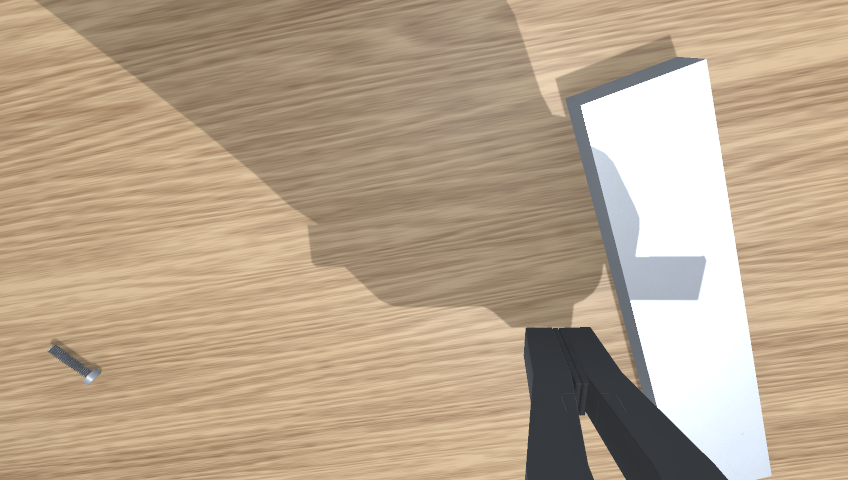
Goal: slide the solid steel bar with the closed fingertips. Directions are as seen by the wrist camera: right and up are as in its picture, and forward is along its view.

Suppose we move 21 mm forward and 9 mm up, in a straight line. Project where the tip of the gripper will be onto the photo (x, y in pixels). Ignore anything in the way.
(543, 308)

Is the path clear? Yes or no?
No

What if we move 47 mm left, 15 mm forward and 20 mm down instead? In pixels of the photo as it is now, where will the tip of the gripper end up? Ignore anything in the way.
(421, 388)
